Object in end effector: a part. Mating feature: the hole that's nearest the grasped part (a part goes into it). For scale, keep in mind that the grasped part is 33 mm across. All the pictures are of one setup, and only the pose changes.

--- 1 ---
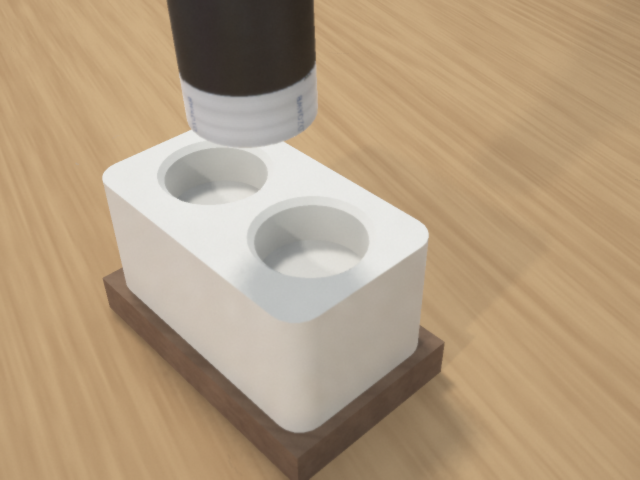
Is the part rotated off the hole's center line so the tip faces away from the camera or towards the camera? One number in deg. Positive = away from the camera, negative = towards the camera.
2
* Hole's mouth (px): (311, 234)

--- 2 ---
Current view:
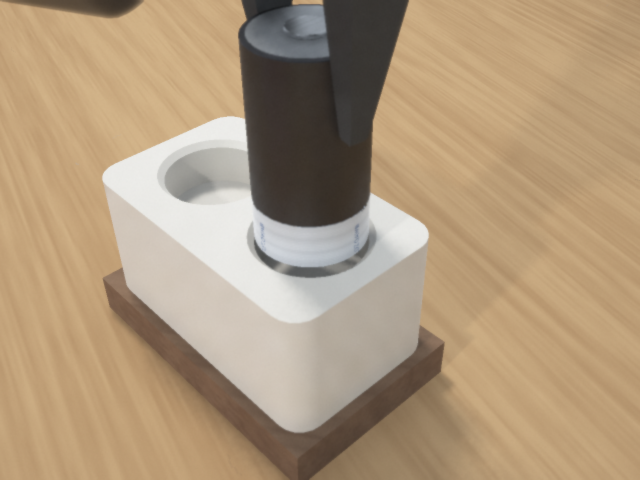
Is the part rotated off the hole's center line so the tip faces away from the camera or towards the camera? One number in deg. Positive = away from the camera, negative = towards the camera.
0
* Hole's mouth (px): (311, 234)

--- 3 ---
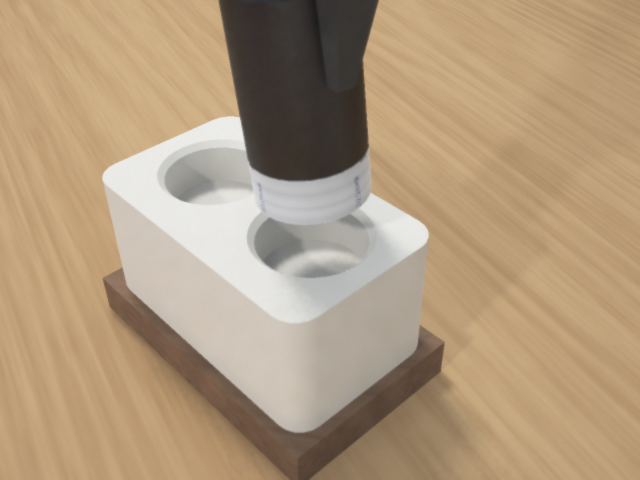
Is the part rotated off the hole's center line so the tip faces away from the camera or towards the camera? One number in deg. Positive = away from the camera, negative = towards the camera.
-1
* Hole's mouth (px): (311, 234)

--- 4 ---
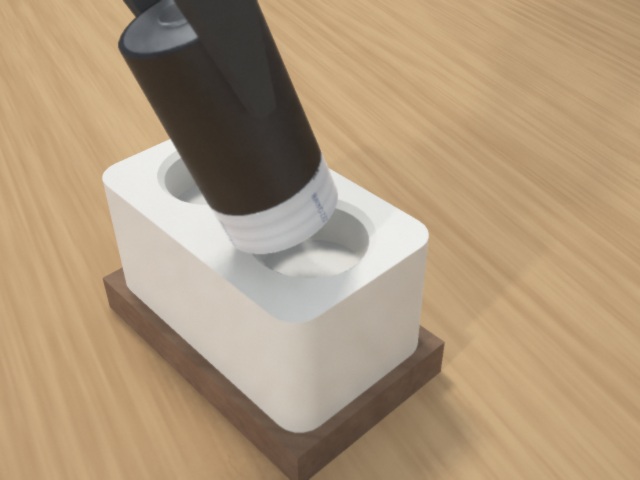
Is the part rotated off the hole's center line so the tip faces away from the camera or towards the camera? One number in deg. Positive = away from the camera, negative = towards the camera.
2
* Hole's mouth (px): (311, 234)

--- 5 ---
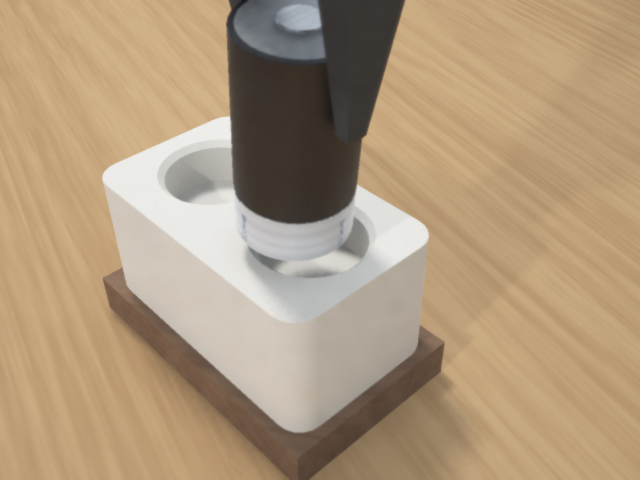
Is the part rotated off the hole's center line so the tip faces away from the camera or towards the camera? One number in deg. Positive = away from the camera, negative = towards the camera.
7
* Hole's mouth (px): (311, 234)

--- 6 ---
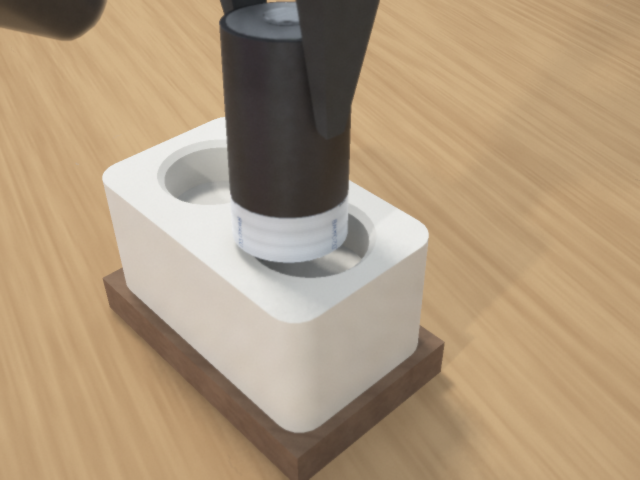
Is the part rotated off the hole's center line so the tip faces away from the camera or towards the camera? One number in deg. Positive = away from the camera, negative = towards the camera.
-7
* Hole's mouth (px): (311, 234)

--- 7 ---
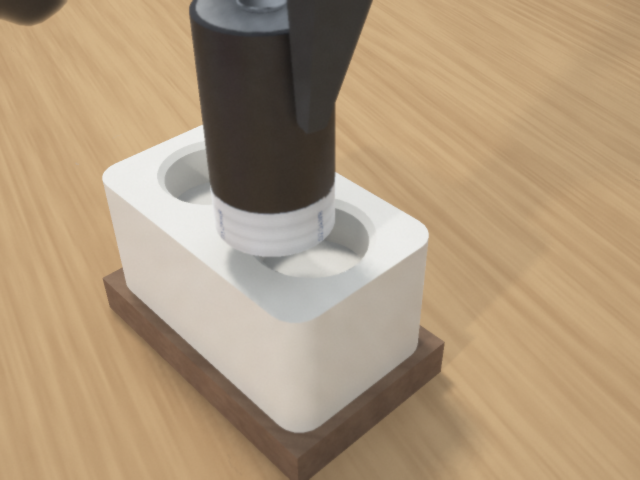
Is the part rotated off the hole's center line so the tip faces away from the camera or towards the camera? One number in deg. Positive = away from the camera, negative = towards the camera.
0
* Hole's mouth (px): (311, 234)

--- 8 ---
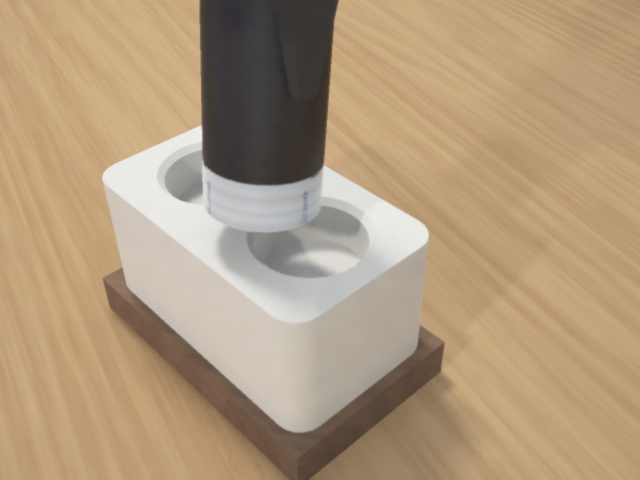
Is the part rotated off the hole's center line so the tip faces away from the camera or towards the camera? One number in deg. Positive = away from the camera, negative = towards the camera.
-8
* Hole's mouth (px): (311, 234)
